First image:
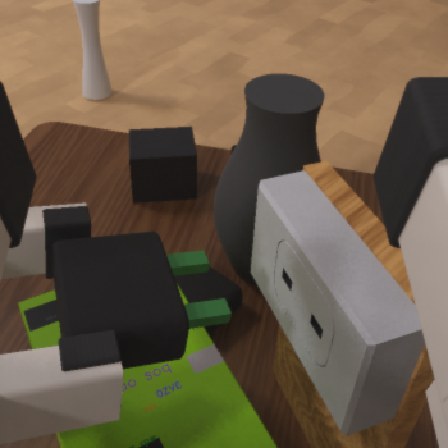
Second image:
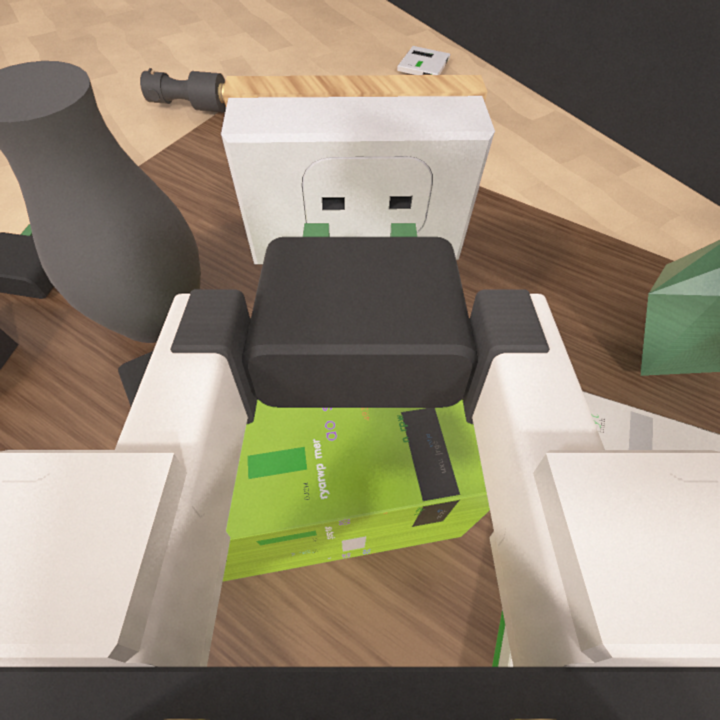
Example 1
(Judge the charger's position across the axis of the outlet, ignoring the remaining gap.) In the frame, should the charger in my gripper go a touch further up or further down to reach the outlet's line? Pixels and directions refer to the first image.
down

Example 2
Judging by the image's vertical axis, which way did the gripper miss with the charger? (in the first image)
Up

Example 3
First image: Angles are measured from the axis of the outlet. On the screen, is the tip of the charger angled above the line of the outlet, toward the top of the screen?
No

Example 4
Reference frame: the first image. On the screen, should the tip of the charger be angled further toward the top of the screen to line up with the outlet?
Yes

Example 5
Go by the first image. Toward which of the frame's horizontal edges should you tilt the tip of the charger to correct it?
Toward the top edge

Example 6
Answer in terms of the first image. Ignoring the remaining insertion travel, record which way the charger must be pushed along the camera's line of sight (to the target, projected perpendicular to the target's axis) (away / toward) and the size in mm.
Away, 10.9 mm

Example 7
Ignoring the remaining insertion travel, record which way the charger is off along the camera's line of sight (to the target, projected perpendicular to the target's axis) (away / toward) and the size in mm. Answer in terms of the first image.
Toward, 10.9 mm

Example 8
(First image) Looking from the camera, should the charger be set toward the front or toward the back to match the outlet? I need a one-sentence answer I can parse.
It should be set toward the back.

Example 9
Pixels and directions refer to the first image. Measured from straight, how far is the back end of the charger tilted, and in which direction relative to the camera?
5°, toward the camera

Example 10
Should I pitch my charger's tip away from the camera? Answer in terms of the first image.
No.
